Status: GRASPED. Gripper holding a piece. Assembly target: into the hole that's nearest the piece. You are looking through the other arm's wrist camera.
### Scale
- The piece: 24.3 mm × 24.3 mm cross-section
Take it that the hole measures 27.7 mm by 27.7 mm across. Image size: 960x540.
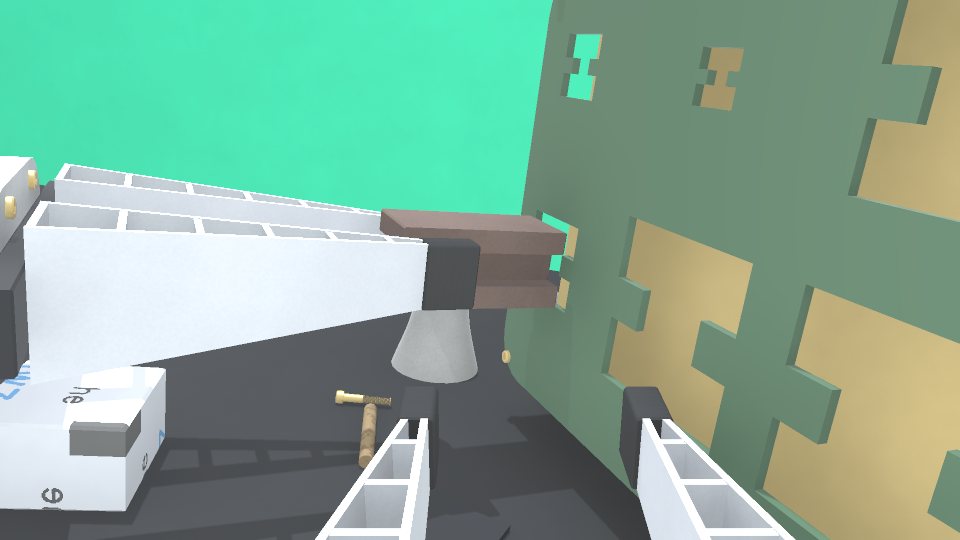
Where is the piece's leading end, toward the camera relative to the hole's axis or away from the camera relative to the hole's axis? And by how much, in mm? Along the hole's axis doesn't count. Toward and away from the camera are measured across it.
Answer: Toward, 0.9 mm

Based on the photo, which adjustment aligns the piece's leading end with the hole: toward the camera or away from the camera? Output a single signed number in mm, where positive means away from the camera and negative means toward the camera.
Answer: 0.9
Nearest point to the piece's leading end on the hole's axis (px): [542, 259]

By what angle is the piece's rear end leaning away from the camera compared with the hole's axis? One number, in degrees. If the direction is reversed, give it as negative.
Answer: 0
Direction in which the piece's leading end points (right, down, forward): [0.91, 0.01, 0.41]
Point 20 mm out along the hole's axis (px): [495, 258]
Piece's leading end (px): [543, 260]
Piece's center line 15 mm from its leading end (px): [502, 259]
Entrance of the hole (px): [550, 259]
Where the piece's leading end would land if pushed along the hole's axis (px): [551, 260]

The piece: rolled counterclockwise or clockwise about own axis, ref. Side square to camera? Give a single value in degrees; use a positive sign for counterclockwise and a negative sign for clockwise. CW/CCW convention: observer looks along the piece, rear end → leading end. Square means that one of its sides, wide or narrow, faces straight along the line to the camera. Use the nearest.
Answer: -15
